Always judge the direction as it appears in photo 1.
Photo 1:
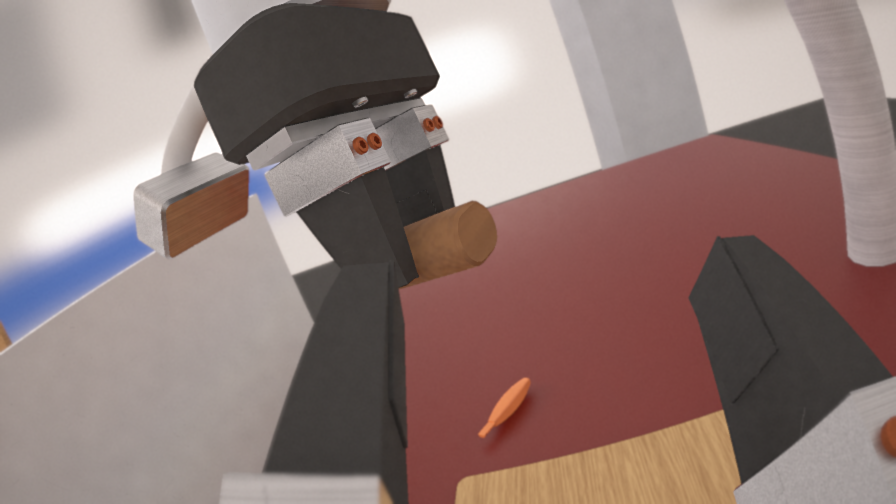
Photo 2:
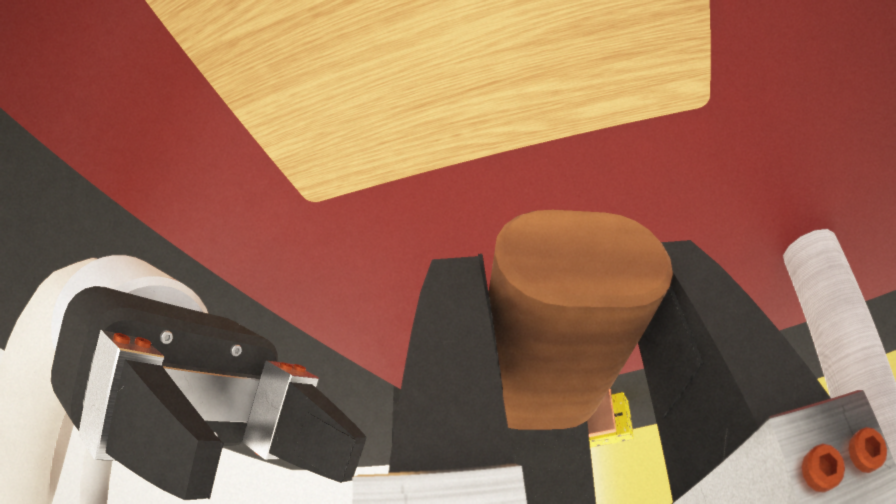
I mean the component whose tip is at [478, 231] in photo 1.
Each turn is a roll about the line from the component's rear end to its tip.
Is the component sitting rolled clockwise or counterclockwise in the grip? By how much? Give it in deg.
5° counterclockwise
